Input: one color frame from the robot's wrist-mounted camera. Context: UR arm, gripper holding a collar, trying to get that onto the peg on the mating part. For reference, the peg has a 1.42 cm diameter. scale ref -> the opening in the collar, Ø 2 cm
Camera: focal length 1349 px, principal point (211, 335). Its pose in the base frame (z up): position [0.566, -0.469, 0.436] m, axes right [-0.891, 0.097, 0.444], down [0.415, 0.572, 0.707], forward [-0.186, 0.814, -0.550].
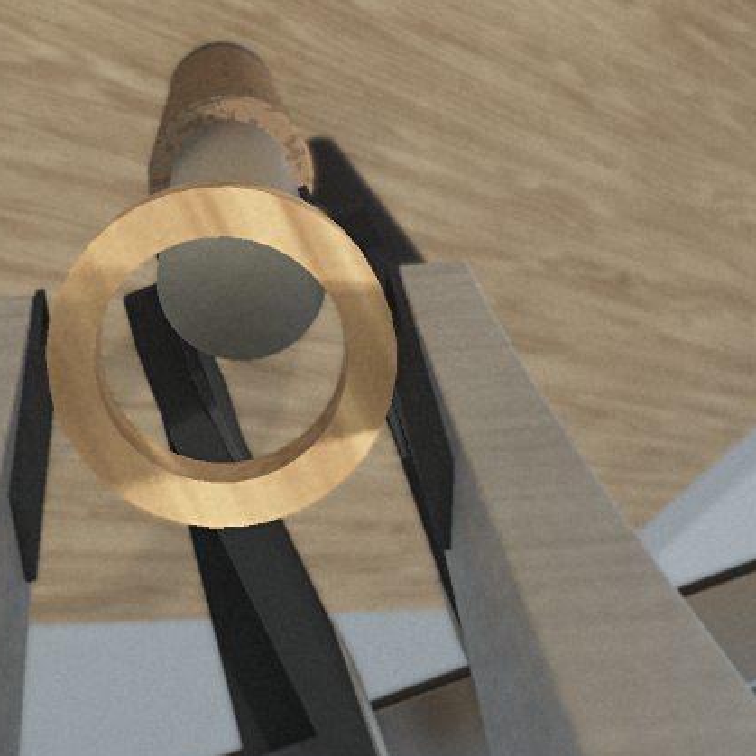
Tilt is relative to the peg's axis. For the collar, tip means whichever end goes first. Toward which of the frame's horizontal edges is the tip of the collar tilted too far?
Toward the bottom edge
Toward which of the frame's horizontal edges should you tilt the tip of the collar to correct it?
Toward the top edge
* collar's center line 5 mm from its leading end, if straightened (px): (222, 364)
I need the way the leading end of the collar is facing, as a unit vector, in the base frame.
[-0.30, 0.67, -0.68]
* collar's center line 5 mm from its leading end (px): (220, 362)
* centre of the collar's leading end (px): (222, 347)
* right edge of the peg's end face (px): (327, 279)
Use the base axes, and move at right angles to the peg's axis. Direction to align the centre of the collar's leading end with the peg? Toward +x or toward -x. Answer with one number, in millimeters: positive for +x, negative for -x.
-3
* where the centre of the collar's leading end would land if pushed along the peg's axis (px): (221, 339)
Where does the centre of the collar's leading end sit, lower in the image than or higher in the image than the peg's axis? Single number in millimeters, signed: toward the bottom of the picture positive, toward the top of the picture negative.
+5
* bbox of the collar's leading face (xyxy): [55, 180, 389, 505]
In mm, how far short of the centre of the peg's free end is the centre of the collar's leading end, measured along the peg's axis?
Unclear when looking along the axis: about 0 to 11 mm. A look from the side would settle it.
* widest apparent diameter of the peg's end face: 171 px
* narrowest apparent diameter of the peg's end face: 165 px
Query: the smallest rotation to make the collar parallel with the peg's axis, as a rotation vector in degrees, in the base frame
[-3, -1, 0]
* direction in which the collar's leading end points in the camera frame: [0.03, -0.23, 0.97]
